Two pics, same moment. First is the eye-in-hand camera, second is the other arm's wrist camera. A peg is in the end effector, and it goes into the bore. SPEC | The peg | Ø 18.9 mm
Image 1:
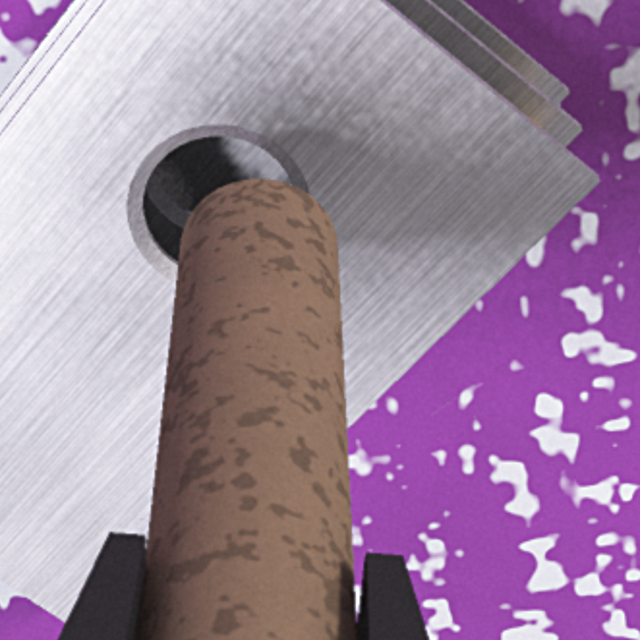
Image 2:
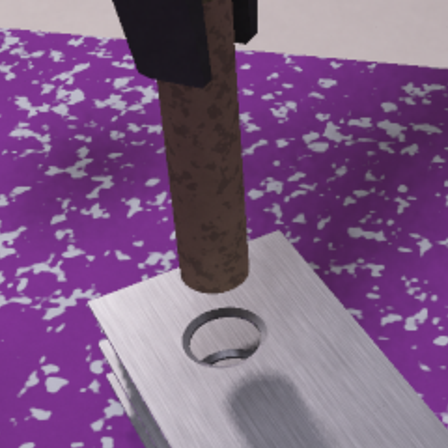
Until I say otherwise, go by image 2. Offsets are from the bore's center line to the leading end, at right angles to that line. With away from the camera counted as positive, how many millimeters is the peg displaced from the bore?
6.9 mm
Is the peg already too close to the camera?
No
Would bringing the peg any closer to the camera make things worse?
No
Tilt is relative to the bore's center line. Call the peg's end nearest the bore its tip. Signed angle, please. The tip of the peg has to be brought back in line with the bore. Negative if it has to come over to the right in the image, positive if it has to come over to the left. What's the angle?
-2°
